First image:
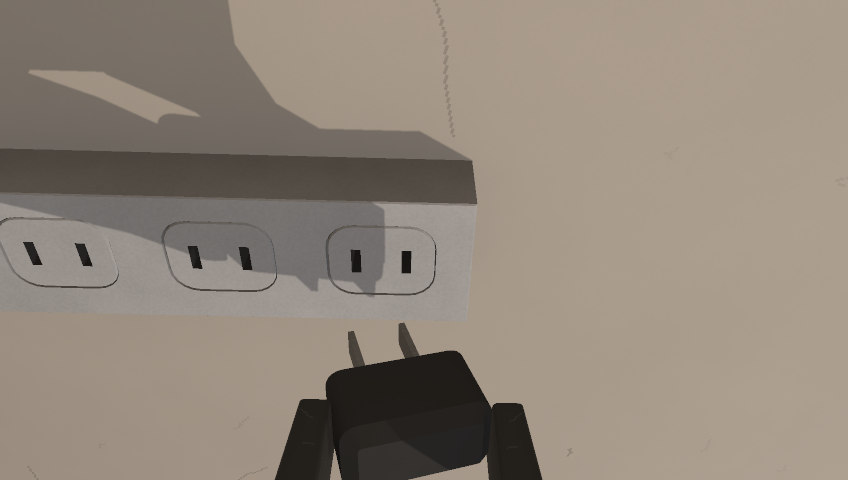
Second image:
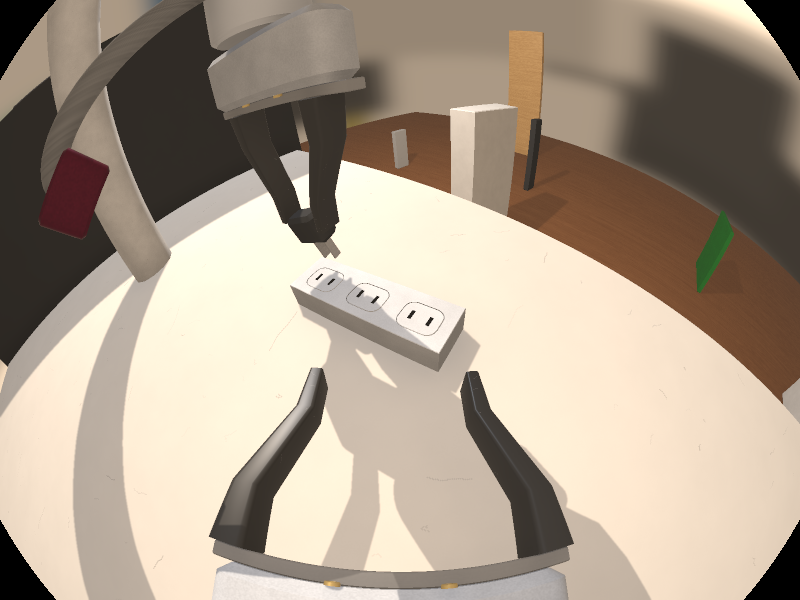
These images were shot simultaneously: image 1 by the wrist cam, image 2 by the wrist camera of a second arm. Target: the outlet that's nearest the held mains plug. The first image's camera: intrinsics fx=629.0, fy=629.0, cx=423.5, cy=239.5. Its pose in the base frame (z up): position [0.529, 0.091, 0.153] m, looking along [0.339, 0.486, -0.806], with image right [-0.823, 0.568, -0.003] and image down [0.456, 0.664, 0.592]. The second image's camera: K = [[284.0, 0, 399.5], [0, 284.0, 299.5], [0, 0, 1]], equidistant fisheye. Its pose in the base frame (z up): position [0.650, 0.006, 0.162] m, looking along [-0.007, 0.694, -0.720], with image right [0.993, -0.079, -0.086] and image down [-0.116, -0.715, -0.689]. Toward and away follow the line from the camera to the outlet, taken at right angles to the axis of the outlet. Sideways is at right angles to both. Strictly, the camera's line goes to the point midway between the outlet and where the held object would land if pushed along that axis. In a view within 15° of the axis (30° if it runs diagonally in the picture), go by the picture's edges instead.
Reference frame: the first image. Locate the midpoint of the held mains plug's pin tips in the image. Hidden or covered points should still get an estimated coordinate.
[376, 336]
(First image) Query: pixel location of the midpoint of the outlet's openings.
[381, 261]
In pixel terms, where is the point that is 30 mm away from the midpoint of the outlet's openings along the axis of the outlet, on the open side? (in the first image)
[373, 348]
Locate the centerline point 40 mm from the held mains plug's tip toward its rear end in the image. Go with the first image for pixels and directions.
[421, 454]
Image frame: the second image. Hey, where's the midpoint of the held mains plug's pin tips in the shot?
[332, 255]
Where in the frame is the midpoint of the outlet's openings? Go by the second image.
[325, 279]
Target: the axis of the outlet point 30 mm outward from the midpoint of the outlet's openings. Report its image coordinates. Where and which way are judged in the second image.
[314, 247]
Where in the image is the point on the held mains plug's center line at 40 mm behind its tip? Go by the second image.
[302, 213]
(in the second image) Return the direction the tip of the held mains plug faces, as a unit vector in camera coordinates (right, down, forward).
[0.40, 0.64, 0.65]
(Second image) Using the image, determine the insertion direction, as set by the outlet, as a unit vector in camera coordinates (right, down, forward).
[0.09, 0.69, 0.72]
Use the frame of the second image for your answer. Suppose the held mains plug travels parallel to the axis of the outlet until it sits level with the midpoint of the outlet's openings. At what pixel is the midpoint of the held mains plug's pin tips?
[336, 269]
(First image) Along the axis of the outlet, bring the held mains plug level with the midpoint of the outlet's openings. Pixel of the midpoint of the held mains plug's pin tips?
[379, 300]
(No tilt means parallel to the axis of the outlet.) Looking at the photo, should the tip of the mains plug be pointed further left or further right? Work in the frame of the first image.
It should be pointed further right.
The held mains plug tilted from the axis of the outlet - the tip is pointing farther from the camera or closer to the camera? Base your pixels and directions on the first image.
Farther
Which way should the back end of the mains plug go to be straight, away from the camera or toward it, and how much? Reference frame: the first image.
Away from the camera, 11 degrees.
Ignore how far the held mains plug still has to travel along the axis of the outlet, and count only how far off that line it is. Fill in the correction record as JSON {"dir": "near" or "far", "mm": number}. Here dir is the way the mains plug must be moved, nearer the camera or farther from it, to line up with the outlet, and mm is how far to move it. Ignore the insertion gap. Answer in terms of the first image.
{"dir": "near", "mm": 13}
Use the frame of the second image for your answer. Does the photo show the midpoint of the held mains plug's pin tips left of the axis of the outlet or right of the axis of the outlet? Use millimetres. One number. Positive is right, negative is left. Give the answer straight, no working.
11
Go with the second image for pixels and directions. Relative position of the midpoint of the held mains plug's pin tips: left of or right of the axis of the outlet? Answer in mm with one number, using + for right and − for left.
11
